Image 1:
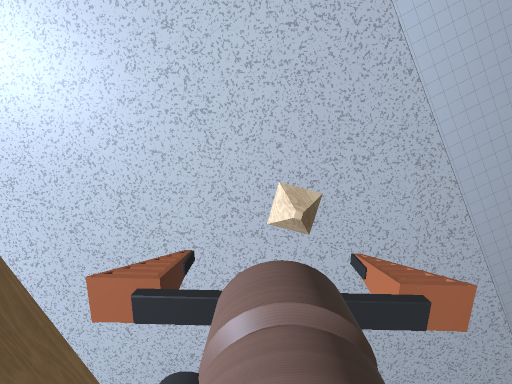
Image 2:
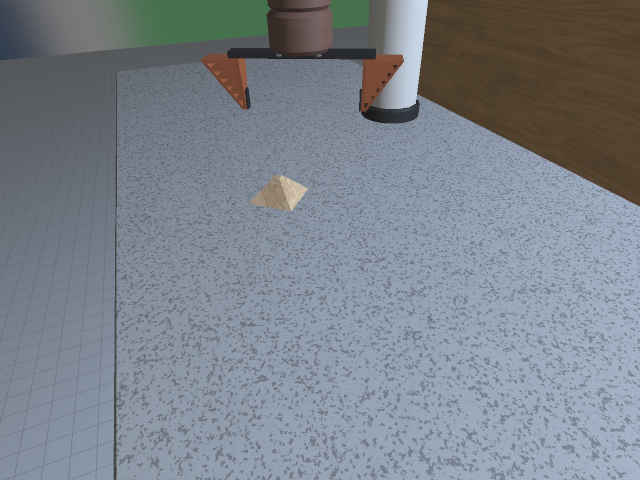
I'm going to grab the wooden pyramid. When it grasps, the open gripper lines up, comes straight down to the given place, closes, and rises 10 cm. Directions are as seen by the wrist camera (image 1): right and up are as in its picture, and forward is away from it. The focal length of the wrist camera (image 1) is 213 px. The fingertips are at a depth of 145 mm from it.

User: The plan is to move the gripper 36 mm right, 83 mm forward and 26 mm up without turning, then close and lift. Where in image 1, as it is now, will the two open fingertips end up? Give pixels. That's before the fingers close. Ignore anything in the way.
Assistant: (250, 207) and (350, 209)

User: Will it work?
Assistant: No.
